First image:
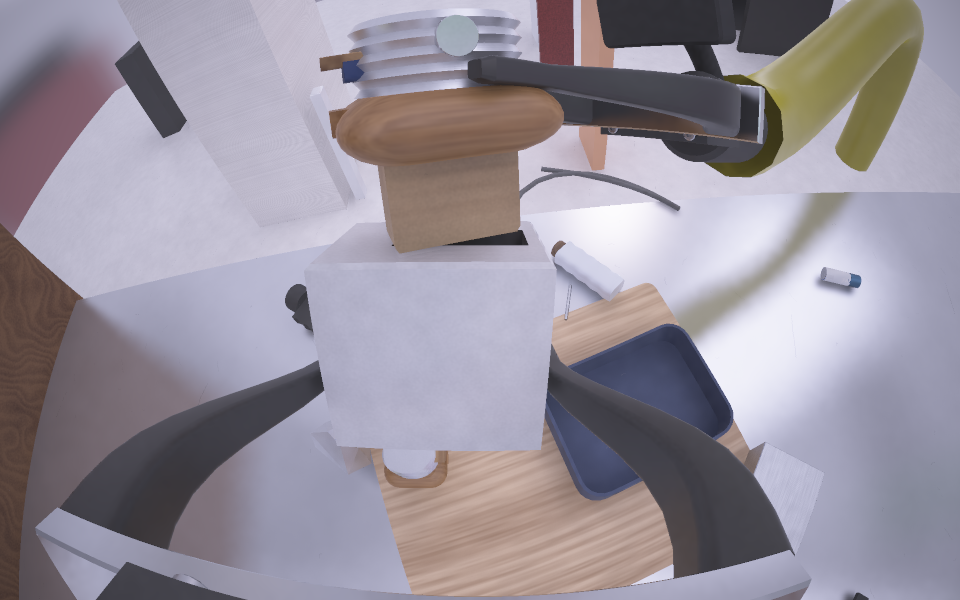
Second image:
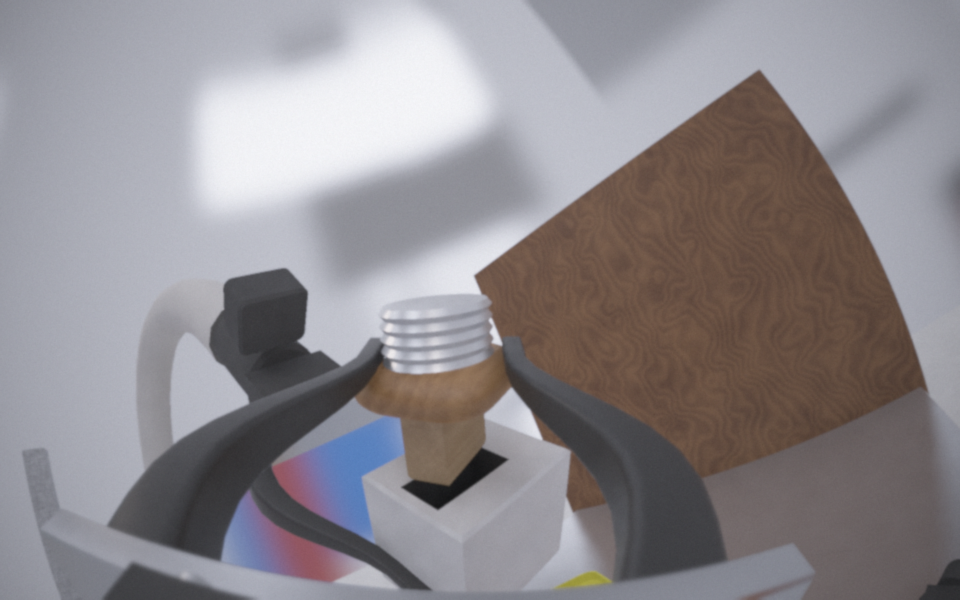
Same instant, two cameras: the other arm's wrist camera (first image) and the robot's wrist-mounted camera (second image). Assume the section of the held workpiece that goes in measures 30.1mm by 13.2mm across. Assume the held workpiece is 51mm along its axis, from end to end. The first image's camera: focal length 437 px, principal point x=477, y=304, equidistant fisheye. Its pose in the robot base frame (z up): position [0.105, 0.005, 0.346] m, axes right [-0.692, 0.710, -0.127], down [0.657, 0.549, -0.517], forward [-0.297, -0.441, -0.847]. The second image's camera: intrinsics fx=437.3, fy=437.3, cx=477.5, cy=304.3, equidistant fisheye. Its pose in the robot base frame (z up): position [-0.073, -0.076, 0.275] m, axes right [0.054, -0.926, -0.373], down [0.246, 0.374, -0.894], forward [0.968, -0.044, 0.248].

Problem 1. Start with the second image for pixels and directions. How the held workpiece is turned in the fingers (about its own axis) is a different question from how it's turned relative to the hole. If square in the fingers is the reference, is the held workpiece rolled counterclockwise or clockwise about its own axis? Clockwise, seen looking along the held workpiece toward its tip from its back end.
clockwise
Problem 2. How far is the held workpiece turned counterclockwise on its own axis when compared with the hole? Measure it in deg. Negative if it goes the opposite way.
19.2
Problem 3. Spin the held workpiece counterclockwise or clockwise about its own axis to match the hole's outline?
clockwise
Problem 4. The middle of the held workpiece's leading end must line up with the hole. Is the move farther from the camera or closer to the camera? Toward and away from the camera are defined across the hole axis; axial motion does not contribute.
closer
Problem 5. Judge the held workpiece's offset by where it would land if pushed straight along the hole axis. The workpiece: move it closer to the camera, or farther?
Closer
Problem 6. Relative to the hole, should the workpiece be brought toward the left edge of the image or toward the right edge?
It should be brought toward the right edge.
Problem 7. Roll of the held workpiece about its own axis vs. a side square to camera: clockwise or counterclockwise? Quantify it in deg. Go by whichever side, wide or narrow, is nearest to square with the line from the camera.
27.6 deg clockwise
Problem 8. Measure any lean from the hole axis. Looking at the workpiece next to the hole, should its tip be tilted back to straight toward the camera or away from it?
Its tip should be tilted back away from the camera.
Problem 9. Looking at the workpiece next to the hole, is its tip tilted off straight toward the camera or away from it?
Its tip is tilted off toward the camera.
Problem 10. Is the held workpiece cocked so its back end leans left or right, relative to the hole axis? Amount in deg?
2.2 deg left
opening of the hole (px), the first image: x=460, y=237
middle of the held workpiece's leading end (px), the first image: x=452, y=233
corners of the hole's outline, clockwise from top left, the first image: x=402, y=230, x=522, y=230, x=528, y=245, x=391, y=246
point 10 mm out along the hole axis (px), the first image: x=460, y=198
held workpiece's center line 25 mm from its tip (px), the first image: x=443, y=131
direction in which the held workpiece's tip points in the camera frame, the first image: [0.06, 0.87, 0.50]
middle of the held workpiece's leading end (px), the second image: x=450, y=460
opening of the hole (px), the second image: x=457, y=473
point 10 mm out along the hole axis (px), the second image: x=455, y=447
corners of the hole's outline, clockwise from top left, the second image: x=400, y=487, x=472, y=443, x=509, y=459, x=437, y=510
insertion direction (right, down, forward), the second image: [0.02, 0.97, 0.26]
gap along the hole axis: 2.1 mm
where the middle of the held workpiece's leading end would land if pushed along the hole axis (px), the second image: x=450, y=465
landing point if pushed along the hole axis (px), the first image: x=452, y=241
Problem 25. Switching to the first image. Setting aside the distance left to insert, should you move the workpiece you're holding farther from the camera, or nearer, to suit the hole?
Farther
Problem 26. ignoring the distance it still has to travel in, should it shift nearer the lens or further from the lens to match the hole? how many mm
further from the lens, 4.4 mm
